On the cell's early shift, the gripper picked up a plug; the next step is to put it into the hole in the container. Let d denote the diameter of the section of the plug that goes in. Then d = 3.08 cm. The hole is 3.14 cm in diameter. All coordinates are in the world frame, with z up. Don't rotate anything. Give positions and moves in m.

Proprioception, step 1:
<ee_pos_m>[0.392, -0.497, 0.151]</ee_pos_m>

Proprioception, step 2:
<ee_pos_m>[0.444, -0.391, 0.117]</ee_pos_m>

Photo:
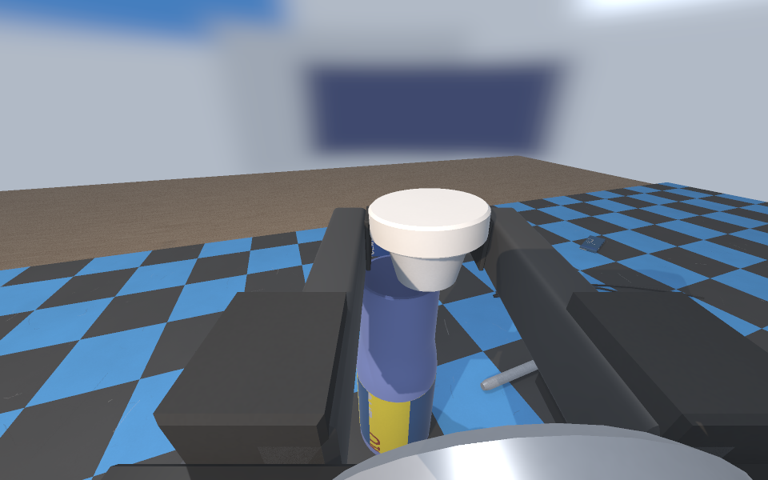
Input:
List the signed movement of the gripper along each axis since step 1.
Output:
[0.052, 0.106, -0.034]

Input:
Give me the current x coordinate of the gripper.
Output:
0.444

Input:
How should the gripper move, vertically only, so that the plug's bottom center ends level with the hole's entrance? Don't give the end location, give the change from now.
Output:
[0.000, 0.000, -0.002]

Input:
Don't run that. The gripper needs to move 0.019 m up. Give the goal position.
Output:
[0.444, -0.391, 0.136]
